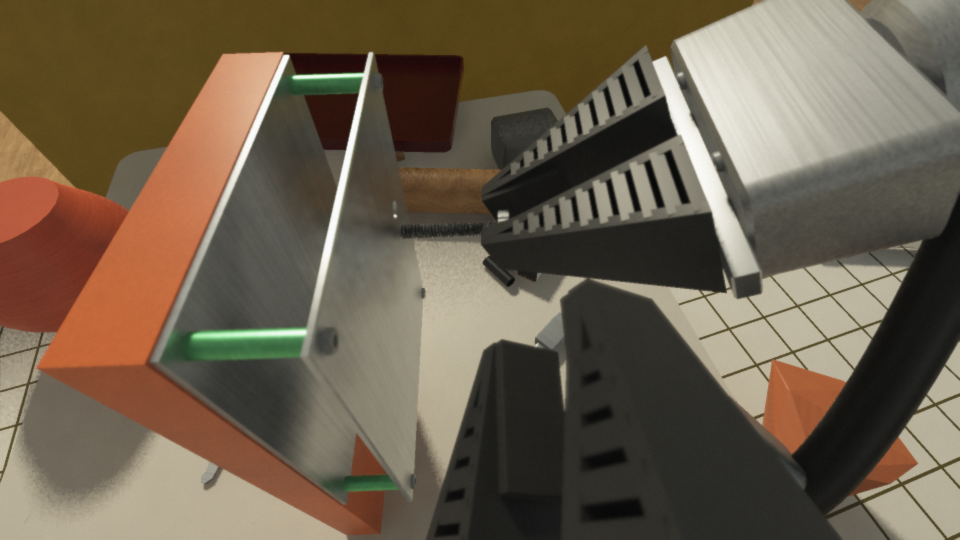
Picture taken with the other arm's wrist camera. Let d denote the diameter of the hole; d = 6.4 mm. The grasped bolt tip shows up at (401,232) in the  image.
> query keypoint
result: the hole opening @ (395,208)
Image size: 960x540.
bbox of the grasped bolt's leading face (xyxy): [399, 224, 402, 239]
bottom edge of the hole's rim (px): (395,218)
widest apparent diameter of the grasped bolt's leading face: 14 px
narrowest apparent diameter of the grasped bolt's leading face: 3 px
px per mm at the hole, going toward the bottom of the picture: 3.2
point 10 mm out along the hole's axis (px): (426,207)
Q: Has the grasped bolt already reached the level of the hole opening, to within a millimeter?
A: yes
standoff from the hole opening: 0.3 mm
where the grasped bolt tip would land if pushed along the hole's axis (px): (400,232)
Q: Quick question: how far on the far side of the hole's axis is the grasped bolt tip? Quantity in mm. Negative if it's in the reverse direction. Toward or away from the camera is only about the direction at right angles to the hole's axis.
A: 7.2
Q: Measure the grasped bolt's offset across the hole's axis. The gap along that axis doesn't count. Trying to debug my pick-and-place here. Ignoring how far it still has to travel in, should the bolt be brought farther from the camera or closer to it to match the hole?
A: Closer
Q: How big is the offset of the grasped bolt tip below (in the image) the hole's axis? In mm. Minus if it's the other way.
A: 7.6
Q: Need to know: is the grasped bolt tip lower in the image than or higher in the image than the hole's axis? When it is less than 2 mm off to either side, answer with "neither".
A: lower
